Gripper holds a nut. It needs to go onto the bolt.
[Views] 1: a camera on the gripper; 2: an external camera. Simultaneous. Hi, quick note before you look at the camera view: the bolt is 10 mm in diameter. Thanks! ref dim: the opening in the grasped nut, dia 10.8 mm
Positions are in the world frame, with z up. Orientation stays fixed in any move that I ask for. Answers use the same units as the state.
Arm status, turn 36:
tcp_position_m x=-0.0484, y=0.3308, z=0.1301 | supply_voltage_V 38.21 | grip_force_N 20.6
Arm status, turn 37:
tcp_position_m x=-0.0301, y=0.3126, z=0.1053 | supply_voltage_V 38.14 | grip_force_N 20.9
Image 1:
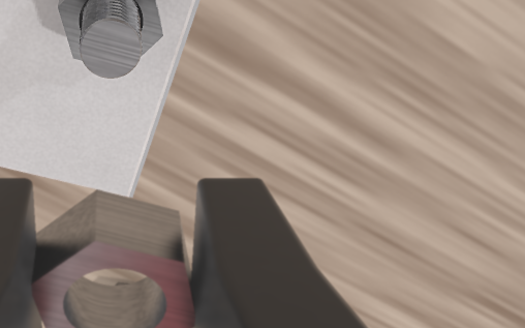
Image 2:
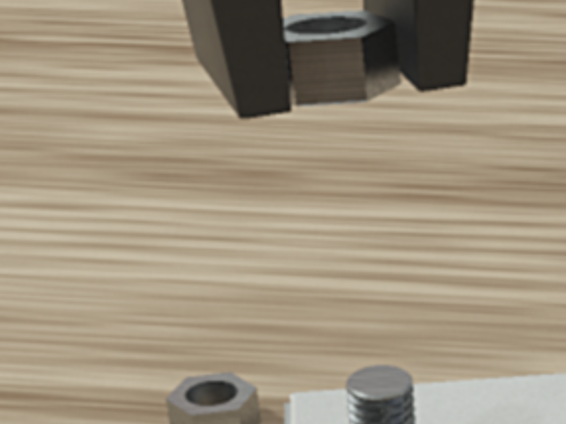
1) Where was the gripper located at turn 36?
x=-0.0484, y=0.3308, z=0.1301
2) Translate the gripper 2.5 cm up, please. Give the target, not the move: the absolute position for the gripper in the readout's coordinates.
x=-0.0301, y=0.3126, z=0.1303
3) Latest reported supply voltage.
38.14 V
